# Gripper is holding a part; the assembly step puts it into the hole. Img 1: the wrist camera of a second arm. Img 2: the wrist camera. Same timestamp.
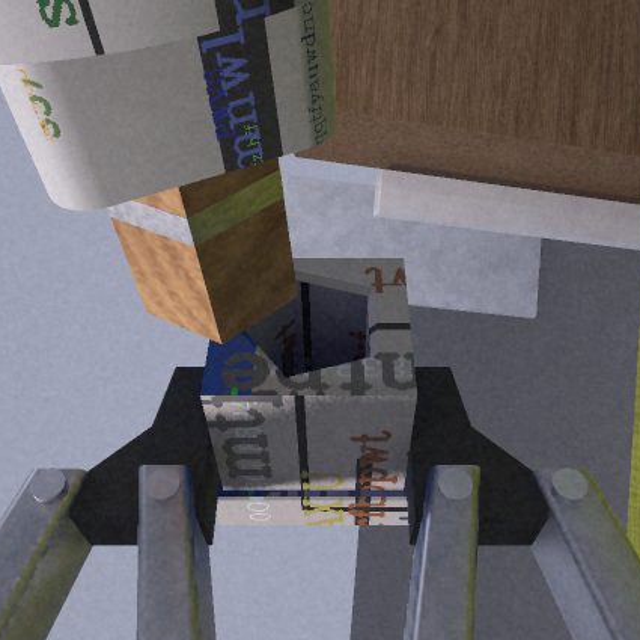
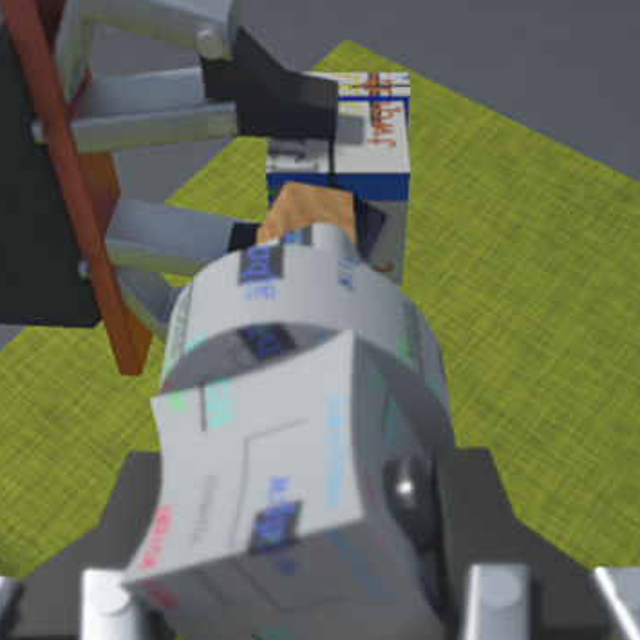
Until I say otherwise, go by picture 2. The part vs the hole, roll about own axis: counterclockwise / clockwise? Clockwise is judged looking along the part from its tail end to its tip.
Counterclockwise

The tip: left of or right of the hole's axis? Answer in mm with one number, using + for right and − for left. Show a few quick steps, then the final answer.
Tip at (311, 222), hole at (338, 232)
Gap along the axis ≈ 10.4 mm
Pushed straight in, it lands at (311, 187)
Its miss has a component of 26.6 px left
Scale that way ≈ 5.13 px/mm
Offset = 26.6 / 5.13 = 5.2 mm
So: -5.2

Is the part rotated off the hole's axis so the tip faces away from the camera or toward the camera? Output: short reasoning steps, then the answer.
If it were straight, the part would be seen about 39° from end-on
It's seen about 35° from end-on
Its tail end leans 39 - 35 = 4° toward the camera, so its tip points away from the camera
So: Away

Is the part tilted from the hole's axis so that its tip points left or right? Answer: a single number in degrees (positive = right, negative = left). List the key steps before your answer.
Tip at (311, 222)
50 mm back along its center line: (311, 430)
If it were straight, that would be at (308, 445)
The difference has a component of 3.7 px right
At about 7.01 px/mm, that's 3.7 / 7.01 = 0.5 mm
Its tail end leans asin(0.5 / 50) = 1° that way, so its tip points left
So: -1

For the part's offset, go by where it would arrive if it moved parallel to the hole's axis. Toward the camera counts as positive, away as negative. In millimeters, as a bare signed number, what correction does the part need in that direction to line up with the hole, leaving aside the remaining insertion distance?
-10.6

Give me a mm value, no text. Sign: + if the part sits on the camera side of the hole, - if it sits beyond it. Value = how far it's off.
10.6
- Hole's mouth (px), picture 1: (311, 320)
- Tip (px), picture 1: (223, 291)
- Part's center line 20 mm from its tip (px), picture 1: (187, 149)
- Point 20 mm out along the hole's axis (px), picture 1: (306, 203)
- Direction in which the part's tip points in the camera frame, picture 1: [0.06, 0.66, 0.75]
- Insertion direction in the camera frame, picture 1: [0.00, 0.66, 0.76]
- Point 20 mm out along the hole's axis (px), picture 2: (339, 302)
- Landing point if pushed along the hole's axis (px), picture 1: (233, 346)
